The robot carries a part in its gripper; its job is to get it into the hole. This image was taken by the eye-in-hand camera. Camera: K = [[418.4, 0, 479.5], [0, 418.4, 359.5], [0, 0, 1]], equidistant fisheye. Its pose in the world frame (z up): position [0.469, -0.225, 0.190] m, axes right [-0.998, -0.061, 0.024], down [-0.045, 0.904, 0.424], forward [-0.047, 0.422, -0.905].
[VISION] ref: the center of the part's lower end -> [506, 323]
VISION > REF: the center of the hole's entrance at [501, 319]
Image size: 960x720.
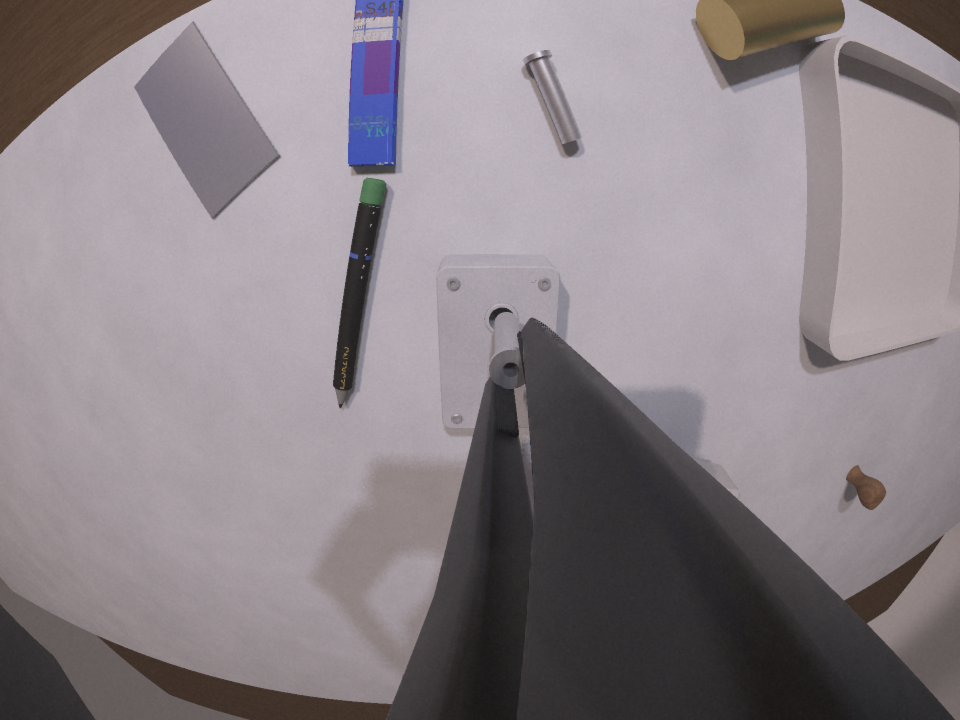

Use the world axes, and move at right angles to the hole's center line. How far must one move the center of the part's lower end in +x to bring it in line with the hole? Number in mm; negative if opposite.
0
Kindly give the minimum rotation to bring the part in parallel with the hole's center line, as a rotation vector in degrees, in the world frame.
[-1, -3, 0]
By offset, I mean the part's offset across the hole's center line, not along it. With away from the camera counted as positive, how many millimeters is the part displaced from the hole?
-2 mm
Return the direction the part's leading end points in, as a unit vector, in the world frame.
[-0.05, 0.02, -1.00]
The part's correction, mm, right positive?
-1 mm
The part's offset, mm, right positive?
1 mm
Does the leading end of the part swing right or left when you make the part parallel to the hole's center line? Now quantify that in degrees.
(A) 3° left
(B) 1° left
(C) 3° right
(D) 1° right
A
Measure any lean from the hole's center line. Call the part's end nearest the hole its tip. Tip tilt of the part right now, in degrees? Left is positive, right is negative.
-3°
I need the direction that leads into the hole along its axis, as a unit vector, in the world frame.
[0.00, 0.00, -1.00]
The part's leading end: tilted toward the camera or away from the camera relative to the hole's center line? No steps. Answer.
Away
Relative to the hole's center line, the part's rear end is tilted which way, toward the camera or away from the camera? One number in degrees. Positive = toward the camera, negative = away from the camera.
2
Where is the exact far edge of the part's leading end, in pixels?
[508, 334]
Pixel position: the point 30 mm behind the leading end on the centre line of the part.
[510, 363]
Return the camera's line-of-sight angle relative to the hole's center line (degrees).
20°
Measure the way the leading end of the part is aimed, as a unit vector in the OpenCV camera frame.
[0.03, -0.40, 0.92]
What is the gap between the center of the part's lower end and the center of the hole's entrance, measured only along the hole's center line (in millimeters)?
11 mm
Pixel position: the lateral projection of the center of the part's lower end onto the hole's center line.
[504, 331]
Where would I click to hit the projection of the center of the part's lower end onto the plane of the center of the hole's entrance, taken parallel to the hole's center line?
[503, 312]
